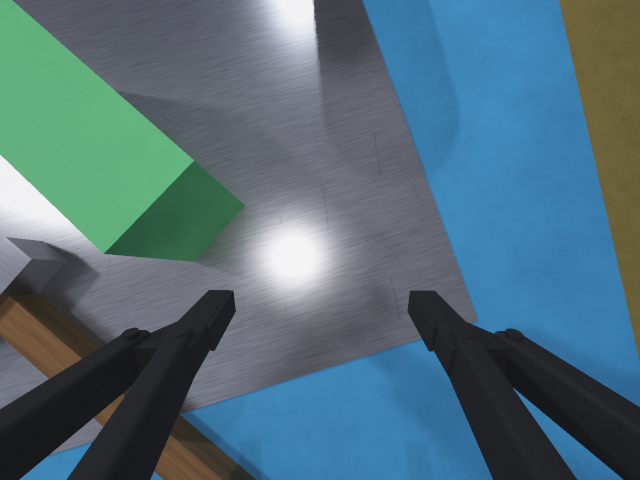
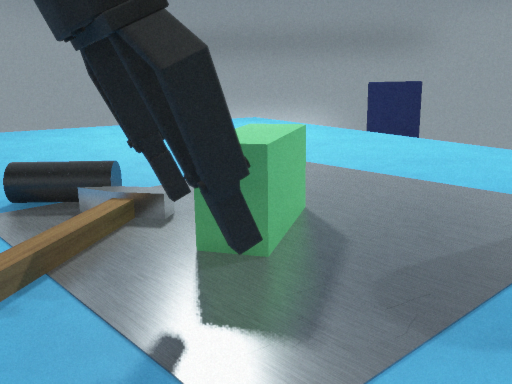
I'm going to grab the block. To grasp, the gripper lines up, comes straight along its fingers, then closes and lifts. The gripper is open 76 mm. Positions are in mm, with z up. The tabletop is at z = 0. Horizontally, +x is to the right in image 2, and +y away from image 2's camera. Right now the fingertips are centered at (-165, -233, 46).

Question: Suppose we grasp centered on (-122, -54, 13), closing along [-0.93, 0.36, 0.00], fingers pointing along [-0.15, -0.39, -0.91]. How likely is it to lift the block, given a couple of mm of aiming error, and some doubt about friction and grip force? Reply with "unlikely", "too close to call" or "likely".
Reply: likely
